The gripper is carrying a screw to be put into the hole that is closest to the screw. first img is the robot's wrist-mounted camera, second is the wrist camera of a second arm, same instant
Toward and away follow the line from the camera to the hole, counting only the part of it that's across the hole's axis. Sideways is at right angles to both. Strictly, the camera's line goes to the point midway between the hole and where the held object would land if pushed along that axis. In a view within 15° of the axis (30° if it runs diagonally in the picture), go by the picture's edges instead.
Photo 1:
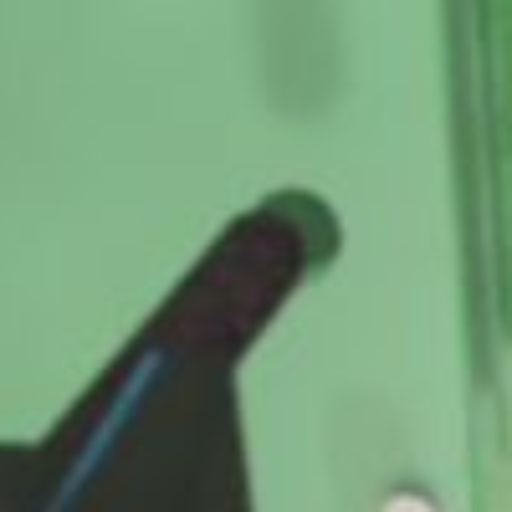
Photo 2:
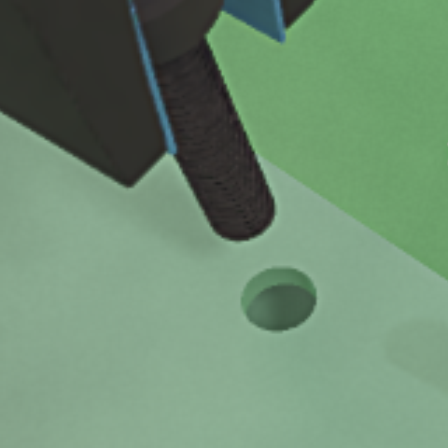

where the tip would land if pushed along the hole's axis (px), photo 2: (257, 272)
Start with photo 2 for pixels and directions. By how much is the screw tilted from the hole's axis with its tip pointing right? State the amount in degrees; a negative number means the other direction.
+5
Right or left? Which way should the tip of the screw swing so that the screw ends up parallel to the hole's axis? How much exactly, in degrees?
left, 5°
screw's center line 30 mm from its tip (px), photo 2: (172, 65)
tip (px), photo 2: (242, 212)
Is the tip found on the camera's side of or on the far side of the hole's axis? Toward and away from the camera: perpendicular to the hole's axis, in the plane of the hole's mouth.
far side
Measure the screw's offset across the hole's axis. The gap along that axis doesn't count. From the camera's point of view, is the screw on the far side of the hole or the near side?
The far side
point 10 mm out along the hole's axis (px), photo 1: (263, 292)
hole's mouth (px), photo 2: (279, 298)
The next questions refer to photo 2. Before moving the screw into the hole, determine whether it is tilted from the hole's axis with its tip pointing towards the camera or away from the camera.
away
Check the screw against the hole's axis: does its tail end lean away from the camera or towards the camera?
towards
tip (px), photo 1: (264, 252)
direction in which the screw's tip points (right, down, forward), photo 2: [0.01, 0.41, 0.91]
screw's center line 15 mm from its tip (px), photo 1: (188, 346)
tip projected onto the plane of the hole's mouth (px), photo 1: (302, 186)
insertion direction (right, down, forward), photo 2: [-0.05, 0.50, 0.87]
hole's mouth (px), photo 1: (292, 238)
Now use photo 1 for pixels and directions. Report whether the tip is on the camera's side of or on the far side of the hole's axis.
camera's side
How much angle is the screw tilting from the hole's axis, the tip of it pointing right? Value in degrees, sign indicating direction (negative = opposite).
+6
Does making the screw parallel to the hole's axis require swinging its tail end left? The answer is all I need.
no
